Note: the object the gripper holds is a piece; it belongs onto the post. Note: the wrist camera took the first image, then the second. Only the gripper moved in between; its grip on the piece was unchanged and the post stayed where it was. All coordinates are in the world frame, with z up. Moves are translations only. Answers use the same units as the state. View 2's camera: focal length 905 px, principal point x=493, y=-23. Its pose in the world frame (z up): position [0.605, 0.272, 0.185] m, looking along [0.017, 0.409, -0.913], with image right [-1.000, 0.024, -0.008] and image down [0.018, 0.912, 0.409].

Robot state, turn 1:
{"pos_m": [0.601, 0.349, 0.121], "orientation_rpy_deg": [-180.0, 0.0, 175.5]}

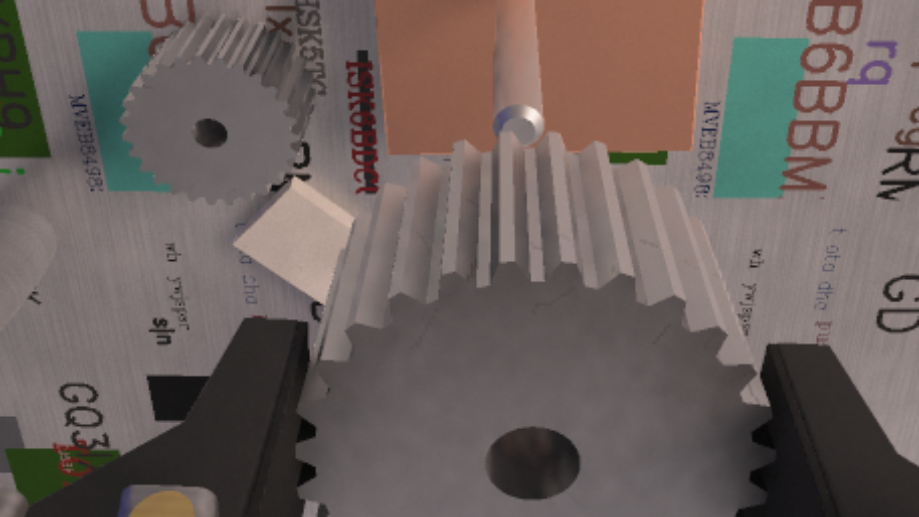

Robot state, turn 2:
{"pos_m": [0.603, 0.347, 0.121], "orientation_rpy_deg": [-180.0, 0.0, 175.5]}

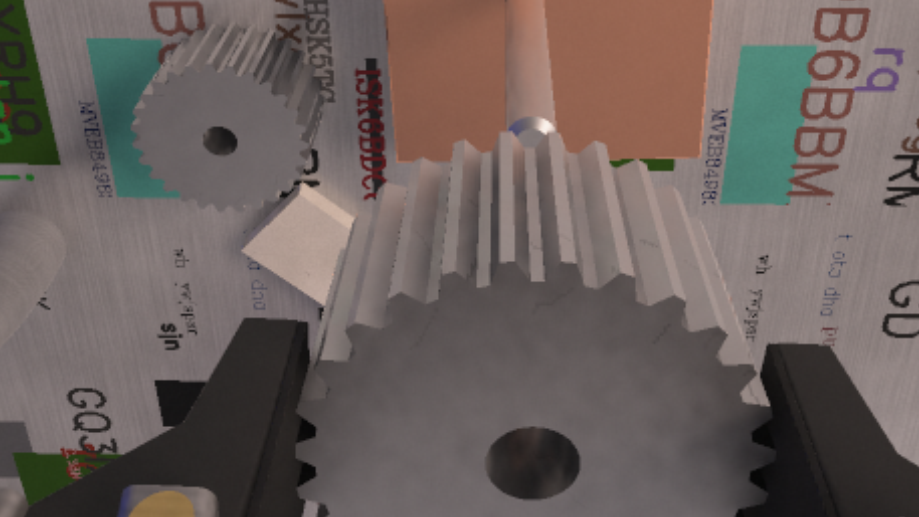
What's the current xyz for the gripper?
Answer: [0.603, 0.347, 0.121]
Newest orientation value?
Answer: [-180.0, 0.0, 175.5]
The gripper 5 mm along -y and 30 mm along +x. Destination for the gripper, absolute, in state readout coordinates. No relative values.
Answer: [0.633, 0.342, 0.121]
